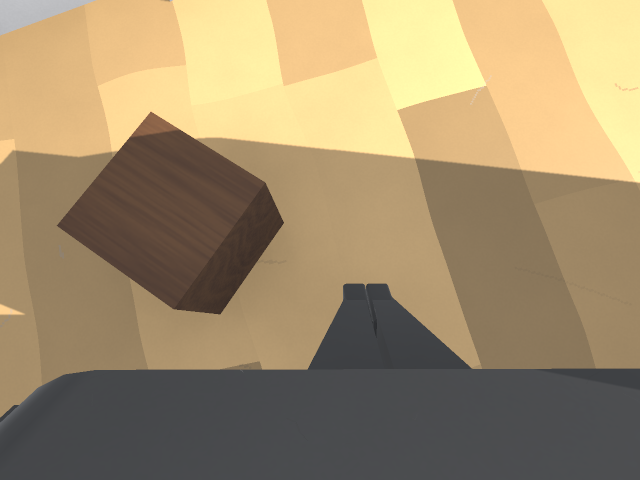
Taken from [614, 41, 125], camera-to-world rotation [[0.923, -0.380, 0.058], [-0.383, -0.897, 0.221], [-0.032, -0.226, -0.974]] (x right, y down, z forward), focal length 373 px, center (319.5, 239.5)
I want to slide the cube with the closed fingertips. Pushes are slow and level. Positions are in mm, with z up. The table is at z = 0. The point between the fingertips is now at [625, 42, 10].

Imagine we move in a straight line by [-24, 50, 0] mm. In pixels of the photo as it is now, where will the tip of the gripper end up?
[236, 194]

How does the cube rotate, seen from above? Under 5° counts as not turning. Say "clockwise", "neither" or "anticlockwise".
anticlockwise
